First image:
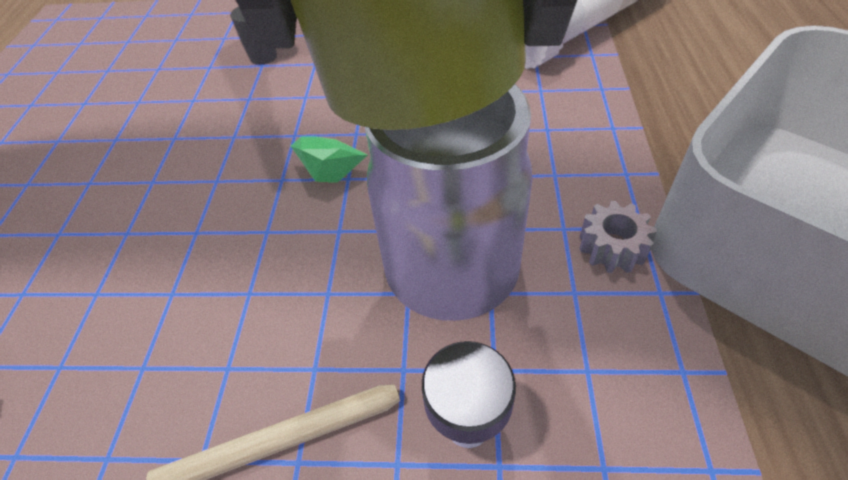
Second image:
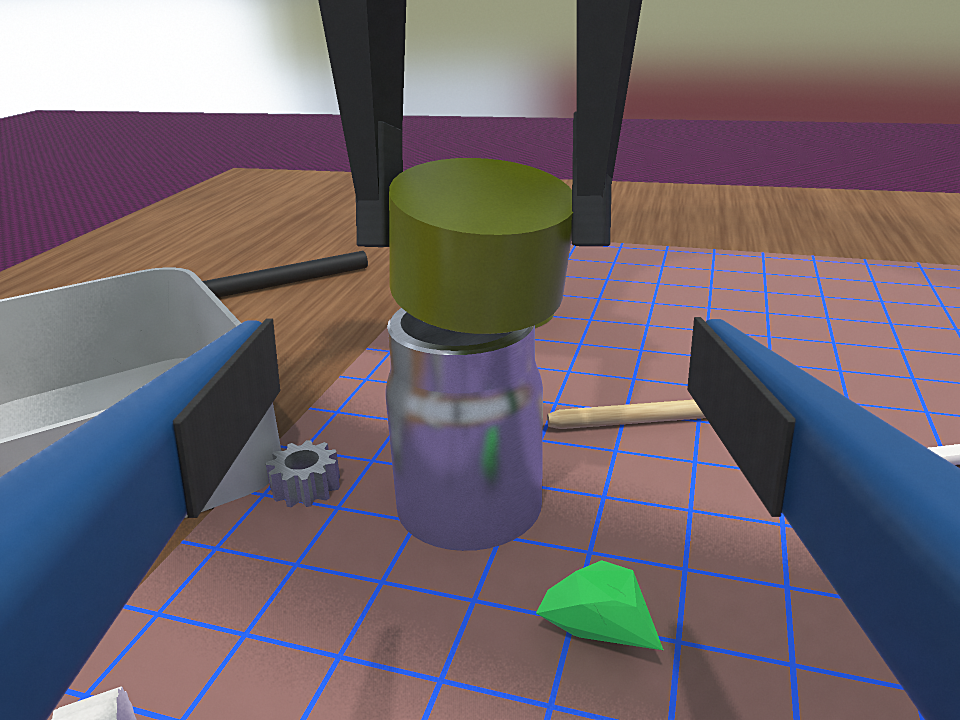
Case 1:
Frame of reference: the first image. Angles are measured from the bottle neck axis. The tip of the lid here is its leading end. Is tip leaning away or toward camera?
toward

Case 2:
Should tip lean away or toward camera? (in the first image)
away

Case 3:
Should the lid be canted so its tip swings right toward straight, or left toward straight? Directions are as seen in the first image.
Left

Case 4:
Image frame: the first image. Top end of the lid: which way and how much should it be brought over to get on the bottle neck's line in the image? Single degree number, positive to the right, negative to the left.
7°

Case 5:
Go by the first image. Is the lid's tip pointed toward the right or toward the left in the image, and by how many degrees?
Toward the right, 7°

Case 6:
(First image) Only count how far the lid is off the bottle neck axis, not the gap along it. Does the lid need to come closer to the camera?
Yes.

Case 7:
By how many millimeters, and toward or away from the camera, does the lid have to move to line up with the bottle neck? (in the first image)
0.8 mm toward the camera.

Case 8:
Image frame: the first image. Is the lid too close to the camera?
No.

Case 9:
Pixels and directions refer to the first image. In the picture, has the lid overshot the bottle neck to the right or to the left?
It has overshot to the left.

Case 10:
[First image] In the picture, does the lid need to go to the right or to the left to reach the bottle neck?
It needs to go to the right.
